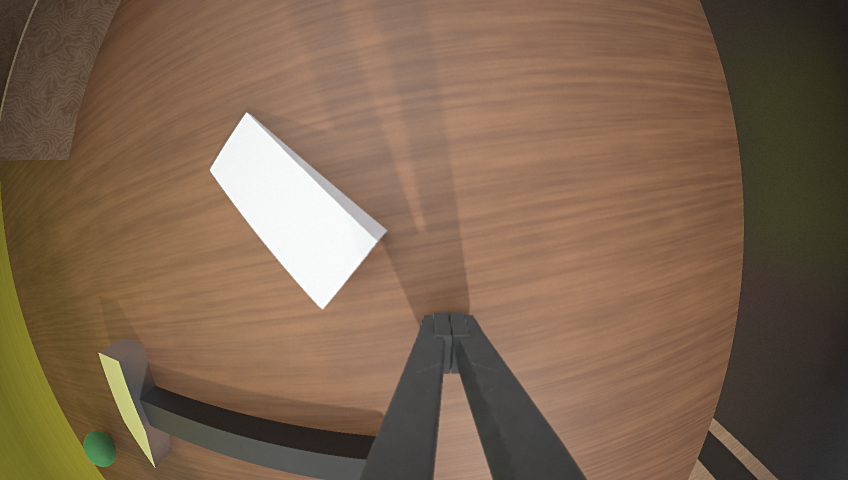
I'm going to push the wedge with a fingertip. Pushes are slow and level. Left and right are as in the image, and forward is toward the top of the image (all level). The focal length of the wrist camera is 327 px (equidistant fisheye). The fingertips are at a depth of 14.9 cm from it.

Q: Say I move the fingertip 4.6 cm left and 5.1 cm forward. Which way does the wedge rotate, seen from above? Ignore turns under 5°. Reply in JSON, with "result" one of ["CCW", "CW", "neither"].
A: {"result": "CCW"}
